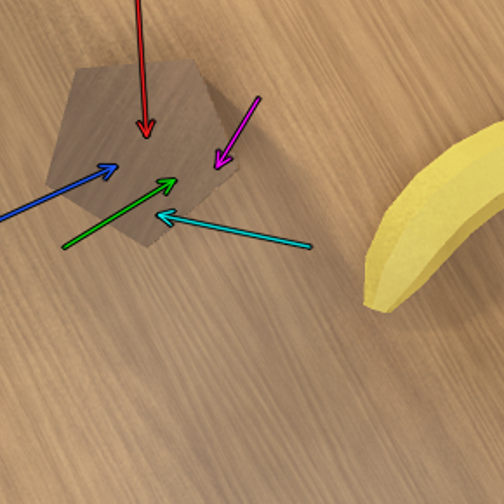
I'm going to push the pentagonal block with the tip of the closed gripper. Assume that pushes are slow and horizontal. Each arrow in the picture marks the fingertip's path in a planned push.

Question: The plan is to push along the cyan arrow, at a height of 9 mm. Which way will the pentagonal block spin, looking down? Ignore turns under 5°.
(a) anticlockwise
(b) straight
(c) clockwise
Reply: c
